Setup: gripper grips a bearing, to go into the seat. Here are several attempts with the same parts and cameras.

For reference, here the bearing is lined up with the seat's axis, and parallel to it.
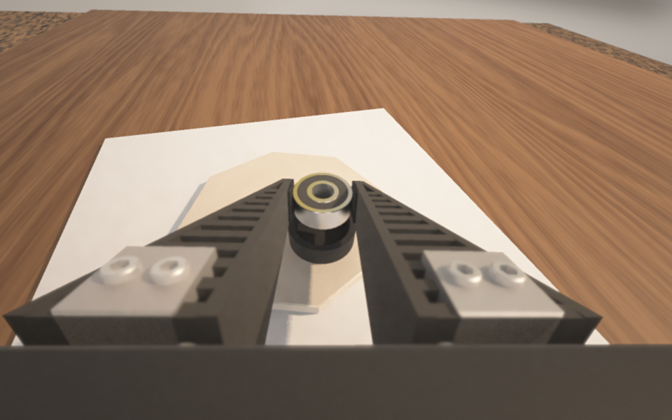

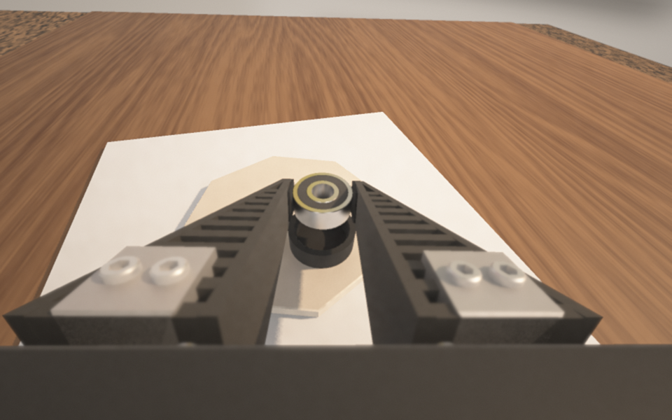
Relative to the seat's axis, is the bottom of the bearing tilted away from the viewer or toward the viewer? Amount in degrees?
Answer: 0 degrees

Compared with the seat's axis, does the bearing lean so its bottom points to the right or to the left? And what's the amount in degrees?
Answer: 0 degrees

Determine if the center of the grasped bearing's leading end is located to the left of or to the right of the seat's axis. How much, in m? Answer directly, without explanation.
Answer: 0.000 m
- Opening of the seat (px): [322, 227]
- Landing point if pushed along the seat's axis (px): [322, 226]
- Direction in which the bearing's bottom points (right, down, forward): [-0.05, 0.69, 0.72]

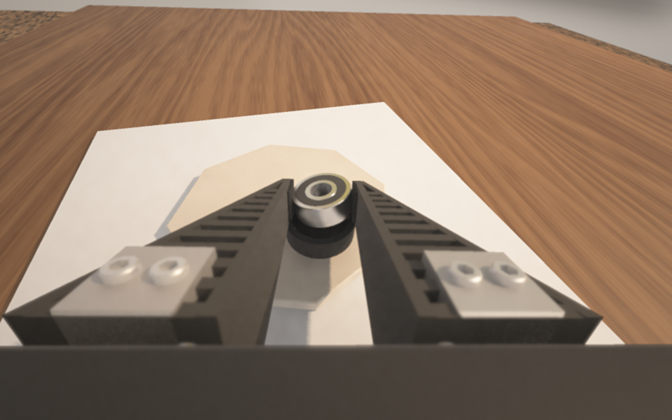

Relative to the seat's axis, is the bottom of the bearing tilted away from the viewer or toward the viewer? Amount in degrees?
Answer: Toward, 5 degrees

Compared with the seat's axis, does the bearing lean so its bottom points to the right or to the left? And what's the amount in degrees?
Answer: Right, 10 degrees

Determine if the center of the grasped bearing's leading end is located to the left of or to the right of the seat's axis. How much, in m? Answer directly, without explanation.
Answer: Right, 0.002 m
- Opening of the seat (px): [320, 215]
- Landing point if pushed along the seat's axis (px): [324, 213]
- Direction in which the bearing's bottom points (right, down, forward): [0.13, 0.74, 0.66]

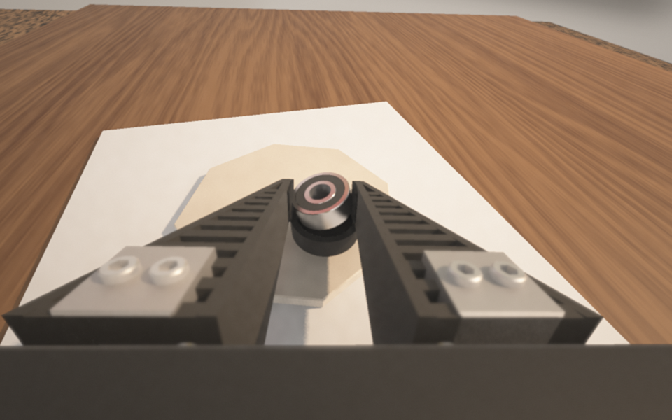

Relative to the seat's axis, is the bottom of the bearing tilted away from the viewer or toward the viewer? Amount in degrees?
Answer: Away, 1 degree

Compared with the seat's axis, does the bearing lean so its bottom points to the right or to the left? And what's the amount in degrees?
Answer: Right, 15 degrees

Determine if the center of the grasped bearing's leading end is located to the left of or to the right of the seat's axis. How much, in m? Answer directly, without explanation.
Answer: 0.000 m
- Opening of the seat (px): [325, 213]
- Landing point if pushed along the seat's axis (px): [325, 213]
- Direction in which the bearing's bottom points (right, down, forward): [0.21, 0.66, 0.72]

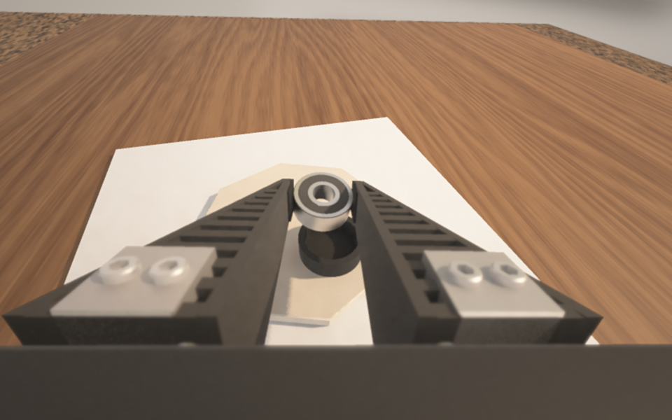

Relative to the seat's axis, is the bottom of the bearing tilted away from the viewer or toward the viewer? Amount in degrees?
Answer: Away, 7 degrees

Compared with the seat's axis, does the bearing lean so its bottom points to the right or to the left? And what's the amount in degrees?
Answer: Left, 5 degrees

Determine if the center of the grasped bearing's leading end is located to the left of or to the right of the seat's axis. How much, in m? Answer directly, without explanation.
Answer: Left, 0.006 m
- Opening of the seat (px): [331, 236]
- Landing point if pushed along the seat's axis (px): [321, 231]
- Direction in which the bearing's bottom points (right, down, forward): [-0.15, 0.59, 0.79]

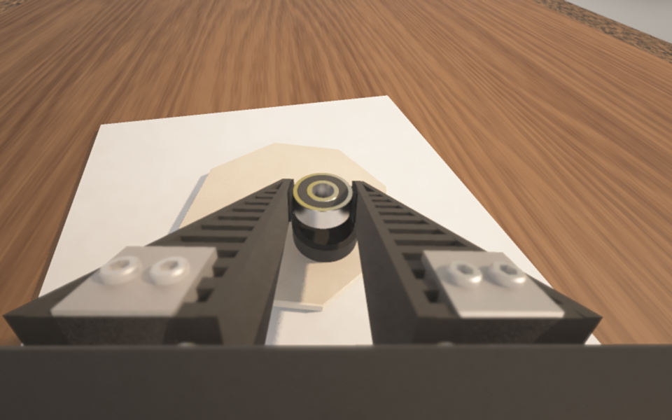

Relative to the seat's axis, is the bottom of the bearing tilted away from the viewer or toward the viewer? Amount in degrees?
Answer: Toward, 6 degrees

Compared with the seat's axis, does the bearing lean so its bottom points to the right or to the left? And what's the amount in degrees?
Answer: Right, 1 degree

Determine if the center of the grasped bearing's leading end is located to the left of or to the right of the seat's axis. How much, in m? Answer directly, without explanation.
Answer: Left, 0.002 m
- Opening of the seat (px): [326, 220]
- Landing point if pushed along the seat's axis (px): [321, 220]
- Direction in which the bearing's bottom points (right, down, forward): [-0.06, 0.72, 0.70]

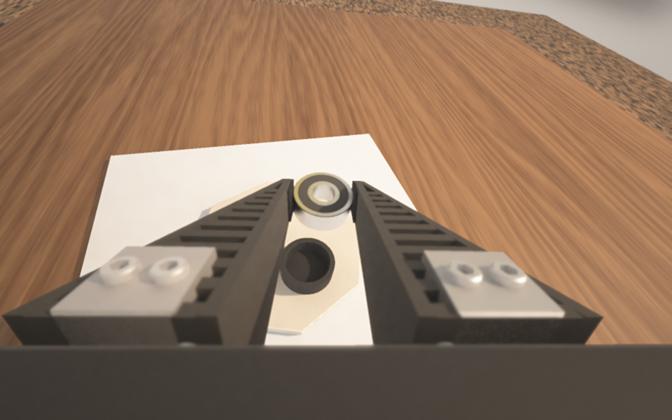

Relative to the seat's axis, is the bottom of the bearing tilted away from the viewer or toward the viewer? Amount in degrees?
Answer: 0 degrees

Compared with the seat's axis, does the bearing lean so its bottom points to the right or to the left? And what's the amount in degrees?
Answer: 0 degrees

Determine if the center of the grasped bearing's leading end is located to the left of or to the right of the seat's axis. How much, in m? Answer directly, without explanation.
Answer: Right, 0.004 m
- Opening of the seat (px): [307, 260]
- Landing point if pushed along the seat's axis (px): [313, 260]
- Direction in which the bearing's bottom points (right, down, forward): [-0.13, 0.62, 0.78]

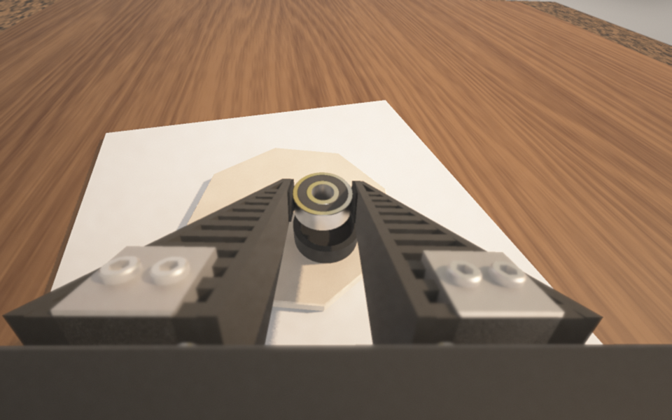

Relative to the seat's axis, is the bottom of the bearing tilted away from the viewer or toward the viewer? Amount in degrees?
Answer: 0 degrees

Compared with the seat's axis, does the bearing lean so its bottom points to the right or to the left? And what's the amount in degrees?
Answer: 0 degrees

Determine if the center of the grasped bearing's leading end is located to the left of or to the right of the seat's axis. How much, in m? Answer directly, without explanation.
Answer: Left, 0.002 m
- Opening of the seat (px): [326, 222]
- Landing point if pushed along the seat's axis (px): [321, 224]
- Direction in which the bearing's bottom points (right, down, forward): [-0.06, 0.65, 0.76]
